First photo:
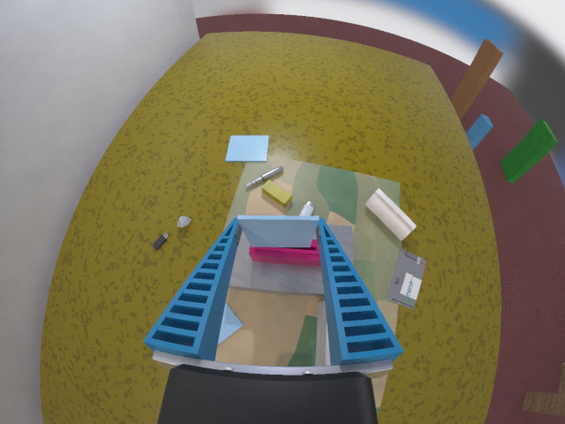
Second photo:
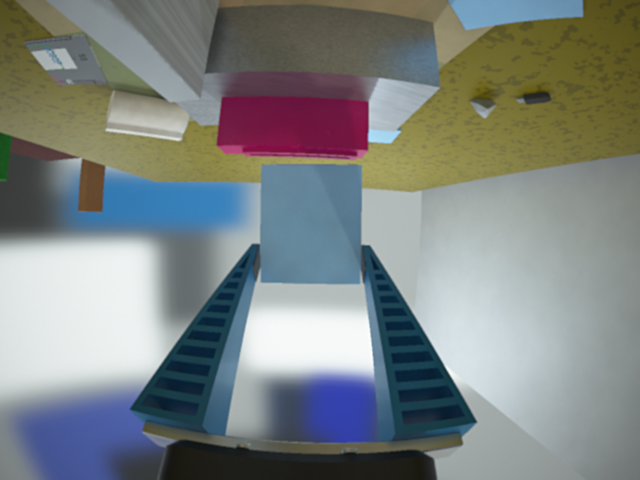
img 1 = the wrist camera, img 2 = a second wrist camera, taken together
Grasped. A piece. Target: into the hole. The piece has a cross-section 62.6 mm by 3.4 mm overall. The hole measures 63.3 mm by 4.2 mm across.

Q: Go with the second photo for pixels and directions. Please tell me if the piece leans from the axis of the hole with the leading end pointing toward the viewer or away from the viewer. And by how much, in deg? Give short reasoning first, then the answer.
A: If it were straight, the piece would be seen about 79° from end-on
It's seen about 79° from end-on
Its back end leans 79 - 79 = 0°
Answer: 0°

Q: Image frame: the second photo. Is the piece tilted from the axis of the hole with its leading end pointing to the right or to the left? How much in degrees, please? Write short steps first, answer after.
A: Leading end at (311, 164)
50 mm back along its center line: (310, 244)
If it were straight, that would be at (308, 244)
The difference has a component of 2.2 px to the right
At about 1.61 px/mm, that's 2.2 / 1.61 = 1.4 mm
Its back end leans asin(1.4 / 50) = 2° that way, so its leading end points to the left
Answer: Left, 2°

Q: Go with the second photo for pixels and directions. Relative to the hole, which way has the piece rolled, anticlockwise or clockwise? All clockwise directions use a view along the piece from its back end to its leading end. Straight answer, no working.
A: Anticlockwise

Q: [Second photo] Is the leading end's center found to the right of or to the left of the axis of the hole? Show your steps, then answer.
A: Leading end at (311, 164), hole at (299, 155)
Gap along the axis ≈ 5.7 mm
Pushed straight in, it lands at (311, 155)
Its miss has a component of 12.0 px to the right
Scale that way ≈ 1.59 px/mm
Offset = 12.0 / 1.59 = 7.5 mm
Answer: Right

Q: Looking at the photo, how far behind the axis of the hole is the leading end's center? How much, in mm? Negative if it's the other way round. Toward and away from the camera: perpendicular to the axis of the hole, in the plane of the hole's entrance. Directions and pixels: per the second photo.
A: -1.6

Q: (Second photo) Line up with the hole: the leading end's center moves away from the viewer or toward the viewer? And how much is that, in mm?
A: Away, 1.6 mm

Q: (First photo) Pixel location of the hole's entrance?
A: (287, 246)

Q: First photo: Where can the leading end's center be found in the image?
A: (280, 245)

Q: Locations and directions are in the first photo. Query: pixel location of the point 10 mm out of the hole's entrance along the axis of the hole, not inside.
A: (287, 243)

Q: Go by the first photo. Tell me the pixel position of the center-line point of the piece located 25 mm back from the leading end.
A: (279, 238)

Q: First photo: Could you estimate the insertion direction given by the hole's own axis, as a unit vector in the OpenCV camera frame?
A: [-0.02, 0.42, 0.91]

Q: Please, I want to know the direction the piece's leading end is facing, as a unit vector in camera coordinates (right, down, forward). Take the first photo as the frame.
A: [0.01, 0.41, 0.91]

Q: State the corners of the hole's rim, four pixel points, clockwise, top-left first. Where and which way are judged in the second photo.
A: (249, 153), (350, 157), (349, 158), (250, 155)

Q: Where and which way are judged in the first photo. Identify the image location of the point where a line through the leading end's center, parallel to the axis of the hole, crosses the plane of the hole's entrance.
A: (280, 247)
